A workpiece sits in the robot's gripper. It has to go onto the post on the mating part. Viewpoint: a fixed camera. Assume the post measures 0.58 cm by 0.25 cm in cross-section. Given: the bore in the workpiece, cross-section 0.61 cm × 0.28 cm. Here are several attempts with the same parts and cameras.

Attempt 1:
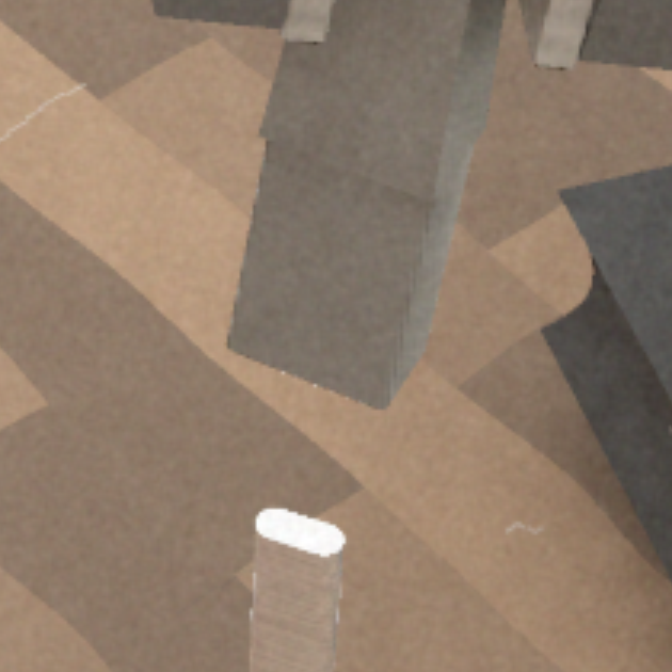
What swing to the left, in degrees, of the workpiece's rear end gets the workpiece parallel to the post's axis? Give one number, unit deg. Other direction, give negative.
7
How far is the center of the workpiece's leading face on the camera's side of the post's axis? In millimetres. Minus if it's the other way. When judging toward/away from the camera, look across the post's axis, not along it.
-1.1
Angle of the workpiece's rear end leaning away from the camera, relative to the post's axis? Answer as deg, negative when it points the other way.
9
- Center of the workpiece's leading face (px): (325, 350)

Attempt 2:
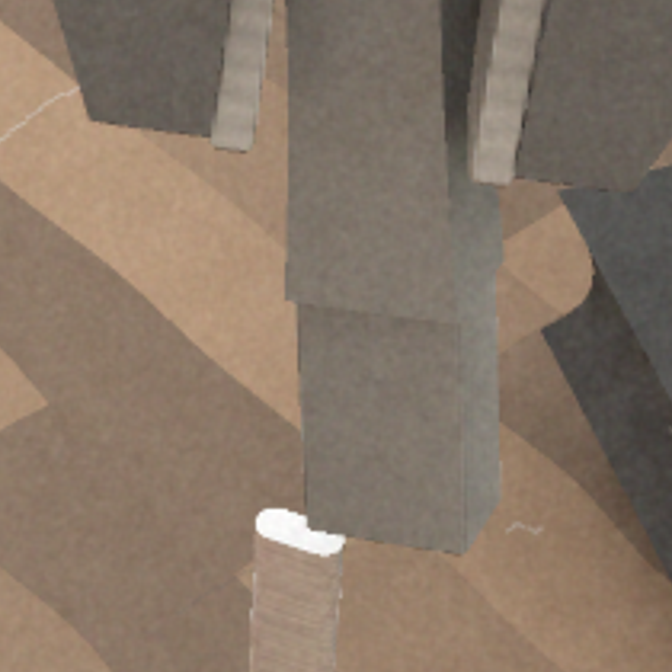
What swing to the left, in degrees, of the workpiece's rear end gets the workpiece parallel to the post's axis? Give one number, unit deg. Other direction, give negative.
-6
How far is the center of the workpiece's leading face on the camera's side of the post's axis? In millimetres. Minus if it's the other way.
2.0
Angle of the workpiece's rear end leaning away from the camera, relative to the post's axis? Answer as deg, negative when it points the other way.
19
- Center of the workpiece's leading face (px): (403, 516)

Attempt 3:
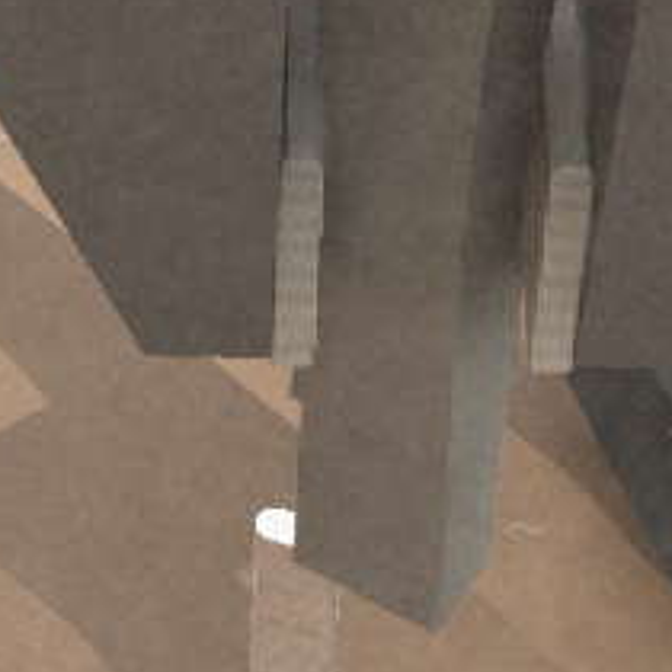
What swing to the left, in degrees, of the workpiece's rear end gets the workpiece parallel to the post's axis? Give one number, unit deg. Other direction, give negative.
0
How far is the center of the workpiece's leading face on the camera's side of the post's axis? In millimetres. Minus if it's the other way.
2.0
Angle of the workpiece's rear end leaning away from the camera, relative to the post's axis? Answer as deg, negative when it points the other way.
0
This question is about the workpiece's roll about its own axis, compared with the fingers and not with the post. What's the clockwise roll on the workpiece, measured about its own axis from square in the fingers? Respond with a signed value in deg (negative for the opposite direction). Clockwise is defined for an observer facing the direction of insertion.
32
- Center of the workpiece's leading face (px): (390, 561)

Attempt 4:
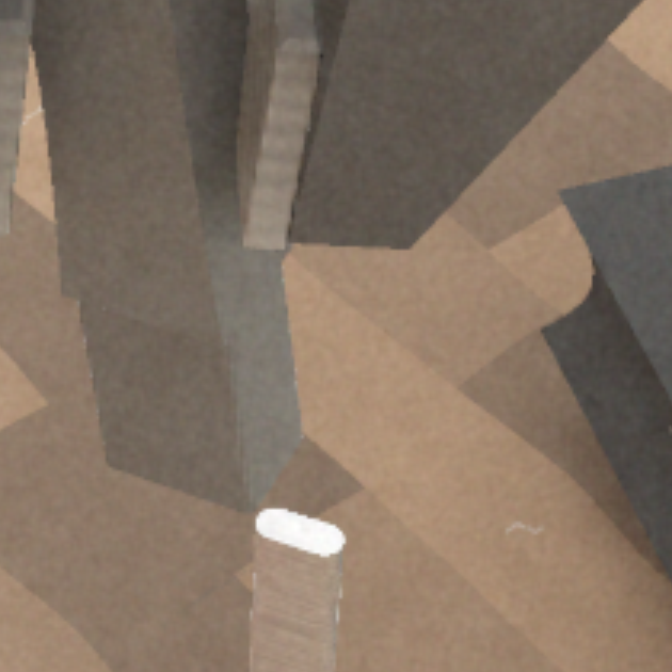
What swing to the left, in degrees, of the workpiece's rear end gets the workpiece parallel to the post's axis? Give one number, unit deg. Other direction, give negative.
-7
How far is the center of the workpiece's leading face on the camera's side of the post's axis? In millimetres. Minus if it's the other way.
-1.9
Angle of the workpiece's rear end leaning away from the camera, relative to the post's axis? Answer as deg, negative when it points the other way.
0
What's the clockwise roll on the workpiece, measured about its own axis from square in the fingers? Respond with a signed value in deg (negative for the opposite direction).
30
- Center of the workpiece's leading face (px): (205, 452)

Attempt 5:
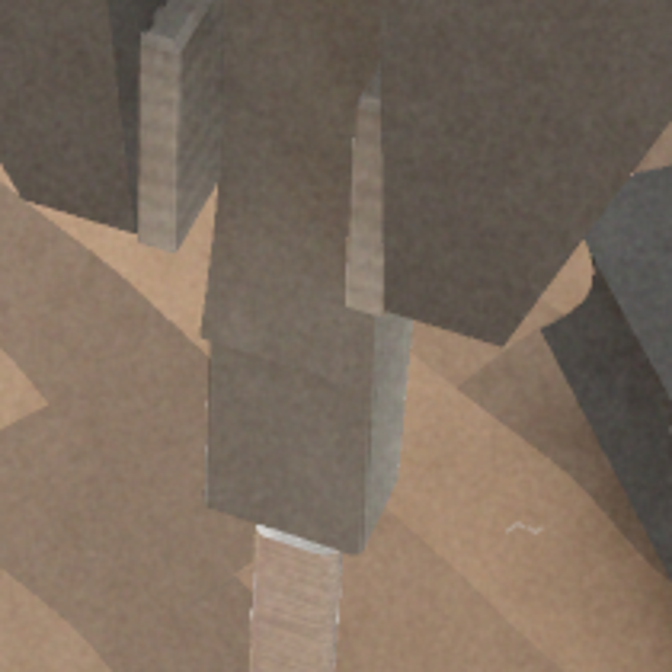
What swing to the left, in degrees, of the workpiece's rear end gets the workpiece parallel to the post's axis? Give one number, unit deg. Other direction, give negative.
0
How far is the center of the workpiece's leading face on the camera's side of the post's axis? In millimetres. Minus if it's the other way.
0.0
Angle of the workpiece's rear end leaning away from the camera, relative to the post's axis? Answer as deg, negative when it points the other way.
0
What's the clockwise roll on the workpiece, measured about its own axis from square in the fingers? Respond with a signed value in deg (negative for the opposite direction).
0
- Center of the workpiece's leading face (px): (301, 492)

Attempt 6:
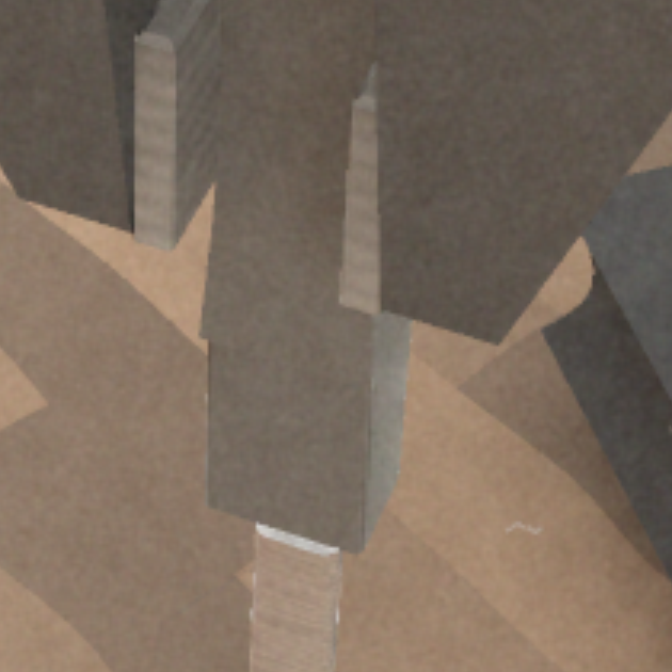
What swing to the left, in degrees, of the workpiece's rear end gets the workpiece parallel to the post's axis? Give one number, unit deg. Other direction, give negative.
0
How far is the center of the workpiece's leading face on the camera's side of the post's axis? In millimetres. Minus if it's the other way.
0.0
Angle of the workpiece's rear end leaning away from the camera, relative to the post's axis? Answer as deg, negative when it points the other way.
0
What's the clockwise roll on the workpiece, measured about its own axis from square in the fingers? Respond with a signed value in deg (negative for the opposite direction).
0
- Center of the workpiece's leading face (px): (302, 491)

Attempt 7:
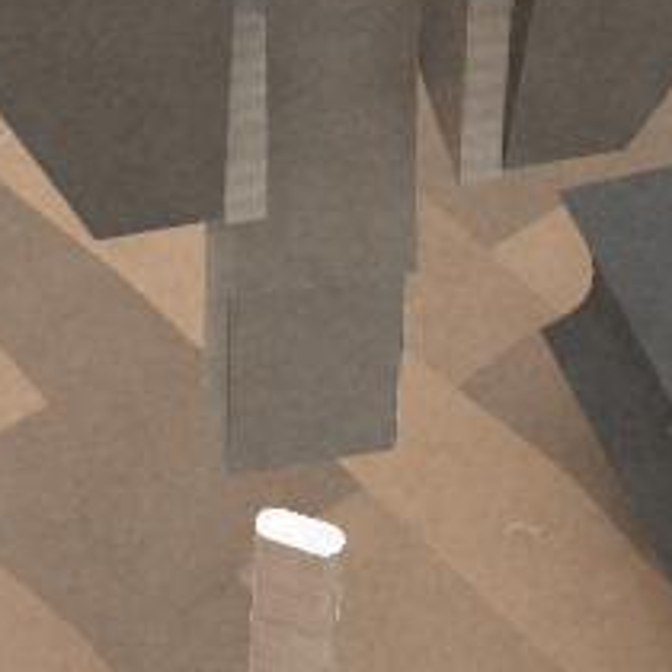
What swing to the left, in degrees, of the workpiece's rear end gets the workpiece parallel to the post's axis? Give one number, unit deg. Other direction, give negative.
0
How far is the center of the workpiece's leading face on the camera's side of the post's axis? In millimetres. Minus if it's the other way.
1.4
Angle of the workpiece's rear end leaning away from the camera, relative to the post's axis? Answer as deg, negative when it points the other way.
0
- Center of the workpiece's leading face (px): (298, 421)

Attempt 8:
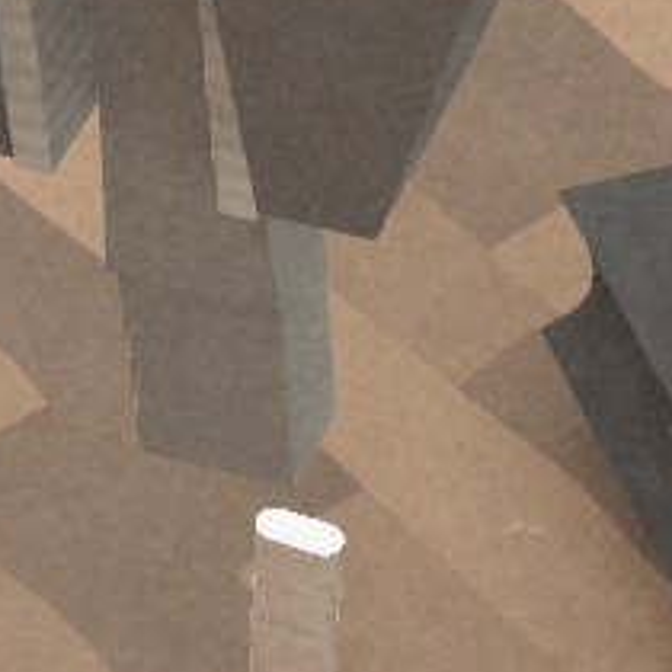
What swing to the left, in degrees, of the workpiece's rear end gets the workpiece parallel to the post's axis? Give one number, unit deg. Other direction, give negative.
-5
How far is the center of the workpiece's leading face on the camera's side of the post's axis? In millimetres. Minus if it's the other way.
-1.4
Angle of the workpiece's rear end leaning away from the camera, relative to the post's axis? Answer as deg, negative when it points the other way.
2
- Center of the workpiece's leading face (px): (239, 431)
